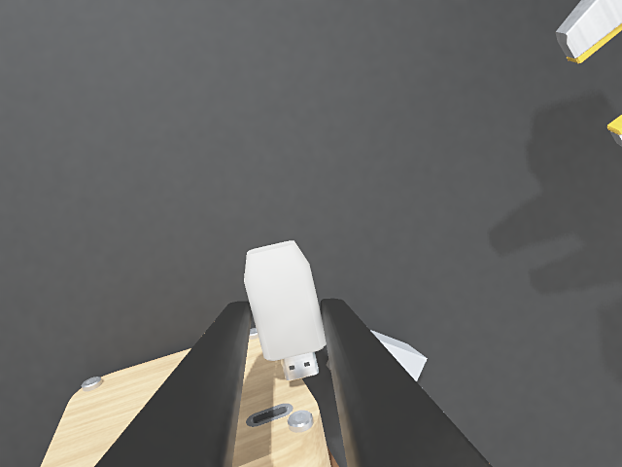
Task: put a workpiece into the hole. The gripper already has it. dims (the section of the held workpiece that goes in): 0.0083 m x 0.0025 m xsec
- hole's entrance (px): (269, 414)
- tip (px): (302, 375)
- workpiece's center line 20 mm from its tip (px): (283, 298)
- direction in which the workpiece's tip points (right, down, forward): [0.22, 0.96, 0.19]
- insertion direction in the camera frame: [0.19, 0.96, 0.20]
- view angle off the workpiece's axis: 61.6 degrees
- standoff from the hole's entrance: 4.0 mm
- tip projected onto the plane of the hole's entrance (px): (305, 390)

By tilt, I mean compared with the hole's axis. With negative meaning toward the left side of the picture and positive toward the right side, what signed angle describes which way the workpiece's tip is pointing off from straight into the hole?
+1.6°

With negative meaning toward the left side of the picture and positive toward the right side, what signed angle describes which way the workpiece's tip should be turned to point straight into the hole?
-1.6°

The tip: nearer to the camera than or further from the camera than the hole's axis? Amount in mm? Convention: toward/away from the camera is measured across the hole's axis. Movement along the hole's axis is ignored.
5.7 mm further

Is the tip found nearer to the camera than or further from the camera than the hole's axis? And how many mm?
5.7 mm further

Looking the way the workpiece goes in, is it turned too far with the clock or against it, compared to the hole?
With it
